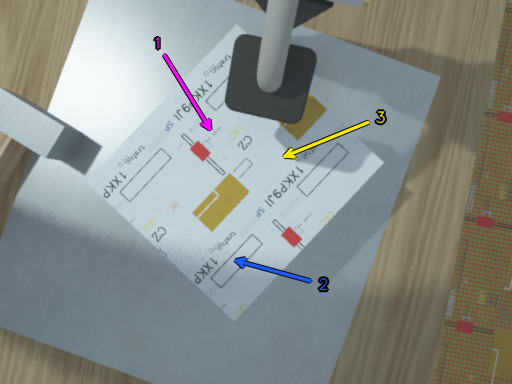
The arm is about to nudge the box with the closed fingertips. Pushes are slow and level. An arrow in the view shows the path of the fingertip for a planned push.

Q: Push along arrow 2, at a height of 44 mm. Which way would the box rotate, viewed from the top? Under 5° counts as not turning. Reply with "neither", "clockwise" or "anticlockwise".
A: clockwise
